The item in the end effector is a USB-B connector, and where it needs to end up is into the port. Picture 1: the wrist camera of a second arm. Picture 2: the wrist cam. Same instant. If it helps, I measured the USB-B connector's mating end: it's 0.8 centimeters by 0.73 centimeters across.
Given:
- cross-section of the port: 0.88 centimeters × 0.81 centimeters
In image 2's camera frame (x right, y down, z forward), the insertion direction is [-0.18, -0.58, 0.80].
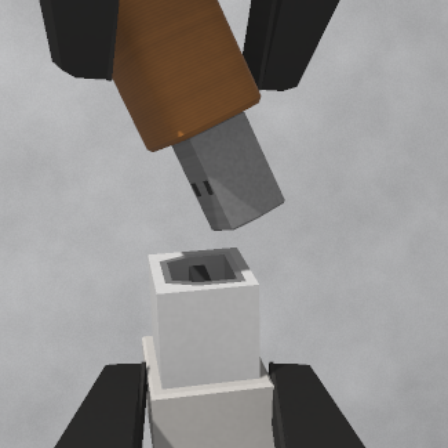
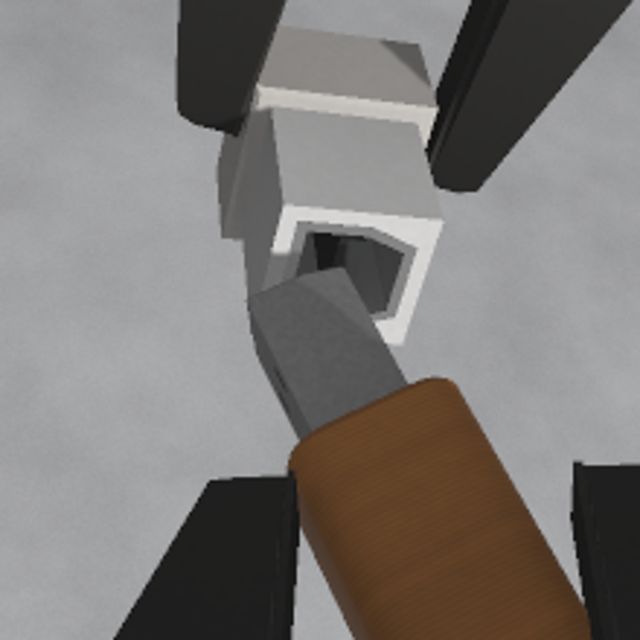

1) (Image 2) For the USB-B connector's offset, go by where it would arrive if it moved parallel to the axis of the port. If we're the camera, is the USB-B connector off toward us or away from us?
toward us
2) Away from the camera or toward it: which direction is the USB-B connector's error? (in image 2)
Toward the camera.
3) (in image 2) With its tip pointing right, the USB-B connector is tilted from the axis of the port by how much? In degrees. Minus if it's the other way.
-17
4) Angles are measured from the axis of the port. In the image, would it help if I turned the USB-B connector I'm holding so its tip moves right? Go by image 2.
Yes
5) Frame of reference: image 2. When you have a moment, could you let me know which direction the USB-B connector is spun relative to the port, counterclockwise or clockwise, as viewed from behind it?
Counterclockwise
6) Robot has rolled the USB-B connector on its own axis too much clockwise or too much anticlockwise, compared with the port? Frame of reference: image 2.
anticlockwise
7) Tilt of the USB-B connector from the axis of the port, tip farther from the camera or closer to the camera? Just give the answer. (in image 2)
closer
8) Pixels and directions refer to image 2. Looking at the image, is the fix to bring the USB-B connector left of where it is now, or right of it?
The fix is to bring it right.
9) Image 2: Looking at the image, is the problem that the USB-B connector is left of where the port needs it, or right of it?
It's left of it.
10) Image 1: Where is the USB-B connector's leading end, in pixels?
(246,217)
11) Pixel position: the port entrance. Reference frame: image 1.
(200,268)
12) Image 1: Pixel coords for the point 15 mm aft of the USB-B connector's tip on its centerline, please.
(193,105)
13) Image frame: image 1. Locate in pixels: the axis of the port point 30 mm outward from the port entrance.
(191,29)
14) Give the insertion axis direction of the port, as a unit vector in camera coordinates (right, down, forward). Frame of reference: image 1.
[0.03, 0.95, 0.30]
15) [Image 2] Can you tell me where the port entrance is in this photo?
(345,278)
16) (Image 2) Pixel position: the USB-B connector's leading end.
(297,304)
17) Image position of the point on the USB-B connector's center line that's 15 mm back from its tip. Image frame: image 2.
(390,482)
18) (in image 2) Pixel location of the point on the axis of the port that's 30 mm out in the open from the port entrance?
(402,603)
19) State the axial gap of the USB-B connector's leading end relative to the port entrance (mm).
7.8
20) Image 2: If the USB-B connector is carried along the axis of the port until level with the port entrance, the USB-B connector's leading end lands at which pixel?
(288,234)
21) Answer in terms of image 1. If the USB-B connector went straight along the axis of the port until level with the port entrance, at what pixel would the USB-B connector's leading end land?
(246,276)
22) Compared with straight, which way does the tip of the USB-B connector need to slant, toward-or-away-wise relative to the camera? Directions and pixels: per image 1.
Away from the camera
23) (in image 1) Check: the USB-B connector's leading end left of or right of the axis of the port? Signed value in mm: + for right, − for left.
6.0
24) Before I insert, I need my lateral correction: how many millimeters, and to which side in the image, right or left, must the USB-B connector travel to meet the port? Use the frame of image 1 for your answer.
6.0 mm, left
